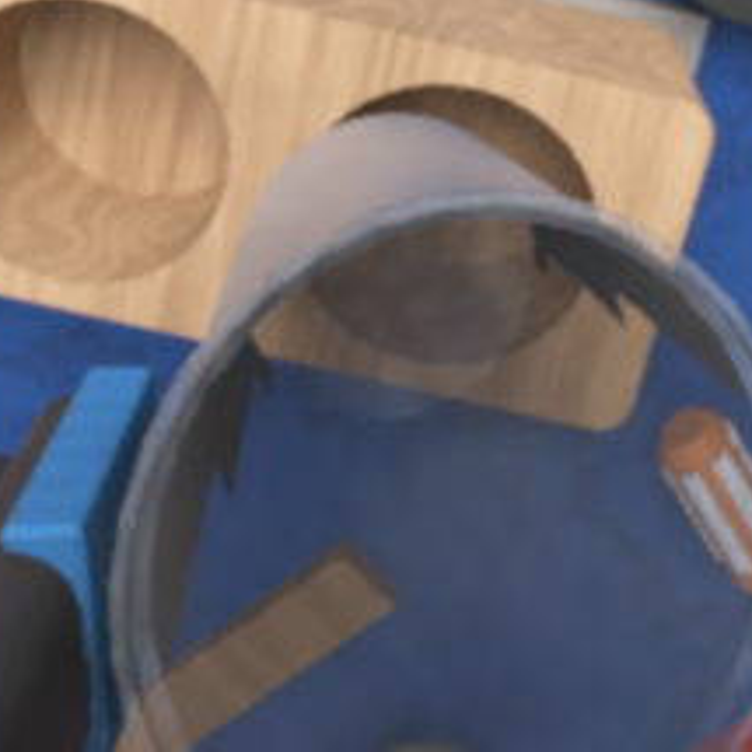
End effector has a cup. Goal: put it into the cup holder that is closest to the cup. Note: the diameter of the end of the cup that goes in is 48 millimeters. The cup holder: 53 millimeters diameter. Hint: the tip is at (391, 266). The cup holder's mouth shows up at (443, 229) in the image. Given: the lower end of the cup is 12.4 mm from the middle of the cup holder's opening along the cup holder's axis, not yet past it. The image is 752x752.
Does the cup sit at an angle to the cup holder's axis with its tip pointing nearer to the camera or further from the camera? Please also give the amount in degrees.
19° further
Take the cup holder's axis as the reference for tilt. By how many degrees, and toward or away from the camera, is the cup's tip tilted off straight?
19 degrees, away from the camera.
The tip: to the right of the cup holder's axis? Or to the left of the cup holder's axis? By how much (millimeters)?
7 mm left
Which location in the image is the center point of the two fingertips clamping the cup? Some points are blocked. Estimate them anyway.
(477, 466)
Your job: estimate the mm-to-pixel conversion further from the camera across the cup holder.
5.3
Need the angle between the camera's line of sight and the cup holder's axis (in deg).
30
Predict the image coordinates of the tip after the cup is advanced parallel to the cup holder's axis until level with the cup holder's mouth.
(402, 225)
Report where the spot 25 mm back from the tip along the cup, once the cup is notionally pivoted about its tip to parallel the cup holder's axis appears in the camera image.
(364, 370)
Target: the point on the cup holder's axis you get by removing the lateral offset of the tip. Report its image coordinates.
(435, 270)
